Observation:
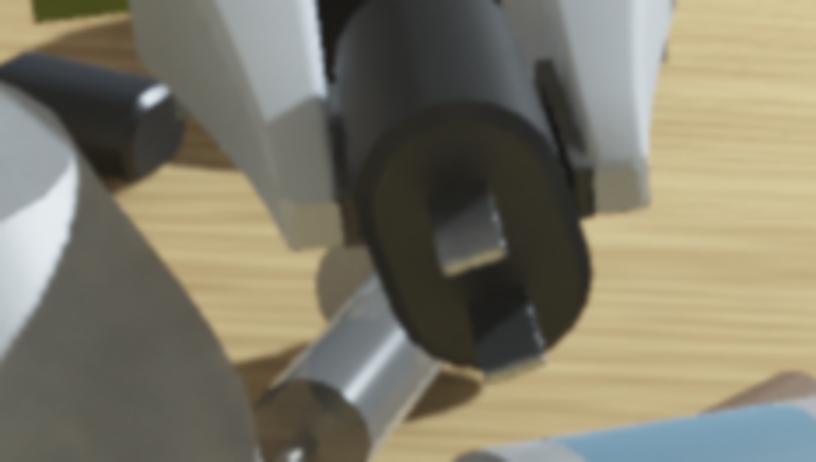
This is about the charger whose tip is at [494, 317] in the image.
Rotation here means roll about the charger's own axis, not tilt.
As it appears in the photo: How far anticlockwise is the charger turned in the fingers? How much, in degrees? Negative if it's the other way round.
14
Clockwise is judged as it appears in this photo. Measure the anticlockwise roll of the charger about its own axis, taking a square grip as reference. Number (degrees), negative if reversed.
14
